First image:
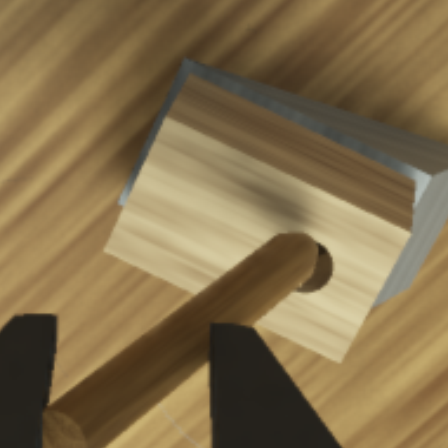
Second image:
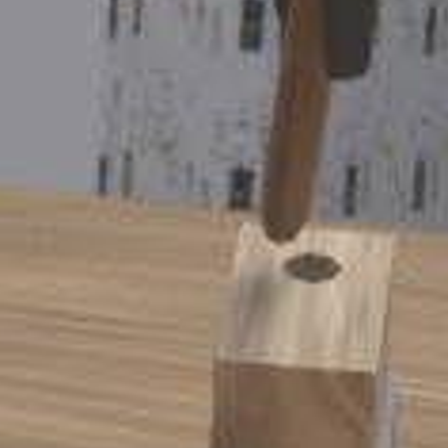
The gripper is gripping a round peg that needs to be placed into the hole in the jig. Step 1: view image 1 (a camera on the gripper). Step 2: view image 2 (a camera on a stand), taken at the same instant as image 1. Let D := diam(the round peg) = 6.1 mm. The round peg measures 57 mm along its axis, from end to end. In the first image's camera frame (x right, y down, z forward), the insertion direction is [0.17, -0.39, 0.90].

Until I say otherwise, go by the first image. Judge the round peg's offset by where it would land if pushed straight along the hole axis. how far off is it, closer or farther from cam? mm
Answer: closer, 3.9 mm
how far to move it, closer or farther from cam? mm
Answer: farther, 3.9 mm
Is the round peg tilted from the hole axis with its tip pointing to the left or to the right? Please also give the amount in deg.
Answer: 17 deg right
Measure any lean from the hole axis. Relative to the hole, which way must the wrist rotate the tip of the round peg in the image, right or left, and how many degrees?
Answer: Left, 17 degrees
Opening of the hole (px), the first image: (304, 266)
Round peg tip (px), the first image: (301, 249)
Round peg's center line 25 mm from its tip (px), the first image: (208, 322)
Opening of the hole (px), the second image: (312, 267)
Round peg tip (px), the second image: (281, 231)
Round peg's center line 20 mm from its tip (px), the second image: (301, 107)
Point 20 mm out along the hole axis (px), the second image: (318, 115)
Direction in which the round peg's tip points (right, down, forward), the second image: [-0.05, 0.69, 0.72]
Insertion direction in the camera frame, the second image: [0.01, 0.87, 0.49]
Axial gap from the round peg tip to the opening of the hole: 5.4 mm
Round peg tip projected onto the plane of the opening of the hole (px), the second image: (279, 272)
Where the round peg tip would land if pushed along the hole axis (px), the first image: (305, 233)
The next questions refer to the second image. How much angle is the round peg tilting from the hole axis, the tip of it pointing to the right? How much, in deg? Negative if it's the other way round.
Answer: -5
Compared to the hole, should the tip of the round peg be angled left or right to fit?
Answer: Right.
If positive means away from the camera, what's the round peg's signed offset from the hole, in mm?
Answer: -1.3 mm
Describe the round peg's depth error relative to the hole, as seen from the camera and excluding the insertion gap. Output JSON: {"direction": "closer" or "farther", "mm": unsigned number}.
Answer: {"direction": "closer", "mm": 1.3}
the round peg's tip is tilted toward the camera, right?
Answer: no
